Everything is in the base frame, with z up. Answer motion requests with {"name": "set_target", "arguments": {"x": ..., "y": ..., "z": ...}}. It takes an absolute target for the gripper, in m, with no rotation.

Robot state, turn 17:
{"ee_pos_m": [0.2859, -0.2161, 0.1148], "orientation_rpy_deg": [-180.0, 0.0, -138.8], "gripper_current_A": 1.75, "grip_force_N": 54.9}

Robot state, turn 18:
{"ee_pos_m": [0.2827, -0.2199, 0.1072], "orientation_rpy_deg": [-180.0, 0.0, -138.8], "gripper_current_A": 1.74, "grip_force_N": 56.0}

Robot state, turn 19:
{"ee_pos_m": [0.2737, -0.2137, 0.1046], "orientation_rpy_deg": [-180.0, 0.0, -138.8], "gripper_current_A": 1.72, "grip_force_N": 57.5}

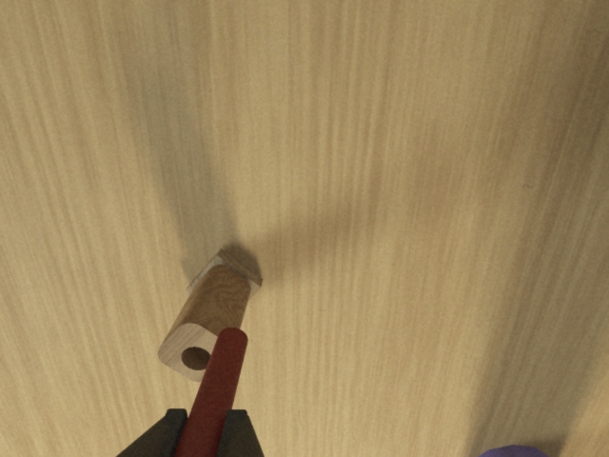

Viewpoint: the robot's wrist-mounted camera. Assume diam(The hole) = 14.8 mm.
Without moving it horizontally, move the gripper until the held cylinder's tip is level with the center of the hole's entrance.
{"name": "set_target", "arguments": {"x": 0.2737, "y": -0.2137, "z": 0.1037}}

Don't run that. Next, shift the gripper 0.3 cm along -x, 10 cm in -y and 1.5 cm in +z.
{"name": "set_target", "arguments": {"x": 0.2707, "y": -0.3137, "z": 0.1196}}
